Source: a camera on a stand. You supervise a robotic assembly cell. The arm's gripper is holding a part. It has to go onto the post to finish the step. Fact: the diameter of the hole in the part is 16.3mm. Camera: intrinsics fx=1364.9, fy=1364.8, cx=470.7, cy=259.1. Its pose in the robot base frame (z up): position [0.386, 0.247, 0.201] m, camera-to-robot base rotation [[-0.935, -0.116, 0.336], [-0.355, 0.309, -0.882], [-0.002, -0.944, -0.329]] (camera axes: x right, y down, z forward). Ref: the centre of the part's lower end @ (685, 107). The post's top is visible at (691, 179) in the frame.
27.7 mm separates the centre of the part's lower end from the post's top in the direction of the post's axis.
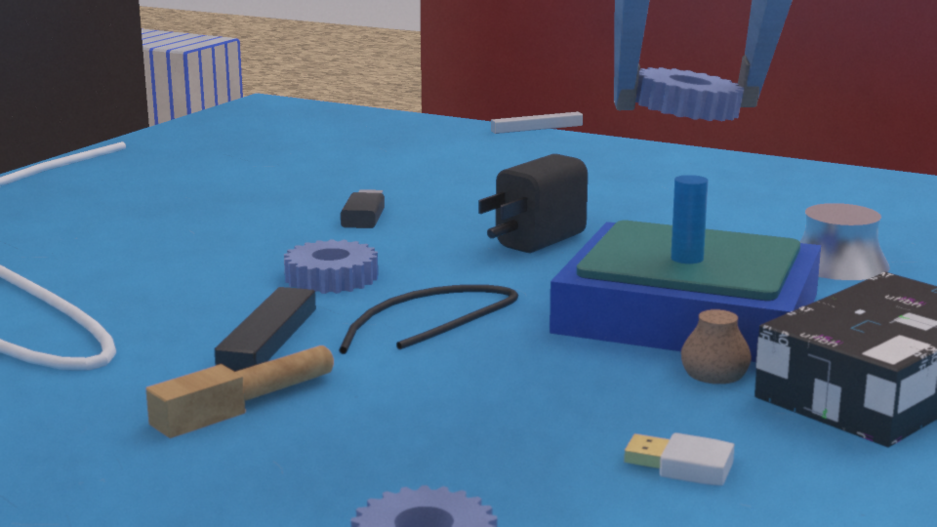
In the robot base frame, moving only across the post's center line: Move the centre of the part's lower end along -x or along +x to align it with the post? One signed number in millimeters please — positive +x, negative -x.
-3.8

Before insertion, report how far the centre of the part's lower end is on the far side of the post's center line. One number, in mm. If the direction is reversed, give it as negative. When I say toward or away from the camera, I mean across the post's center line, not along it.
1.1

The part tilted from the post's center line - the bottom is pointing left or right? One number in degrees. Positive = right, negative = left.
-8

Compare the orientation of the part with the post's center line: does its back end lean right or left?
Right

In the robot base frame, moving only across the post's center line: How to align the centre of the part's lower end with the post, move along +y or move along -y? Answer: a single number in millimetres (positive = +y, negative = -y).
0.3

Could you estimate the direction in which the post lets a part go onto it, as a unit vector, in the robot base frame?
[0.00, 0.00, -1.00]

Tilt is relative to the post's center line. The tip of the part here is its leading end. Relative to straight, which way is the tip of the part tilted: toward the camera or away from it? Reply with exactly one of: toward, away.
toward

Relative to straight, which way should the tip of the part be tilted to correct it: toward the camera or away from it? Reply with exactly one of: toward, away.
away

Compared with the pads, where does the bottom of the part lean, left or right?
Left

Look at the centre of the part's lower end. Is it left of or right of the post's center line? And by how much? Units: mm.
Left, 3.7 mm

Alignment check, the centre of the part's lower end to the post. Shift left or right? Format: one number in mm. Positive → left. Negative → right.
-3.7

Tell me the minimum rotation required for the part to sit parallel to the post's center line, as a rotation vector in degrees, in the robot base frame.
[-3, 7, 0]
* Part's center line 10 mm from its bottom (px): (690, 81)
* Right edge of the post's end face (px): (708, 180)
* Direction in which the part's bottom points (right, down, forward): [-0.13, 0.94, 0.32]
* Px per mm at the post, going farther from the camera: 0.7
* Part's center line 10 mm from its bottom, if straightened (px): (686, 81)
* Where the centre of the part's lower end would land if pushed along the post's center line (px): (681, 178)
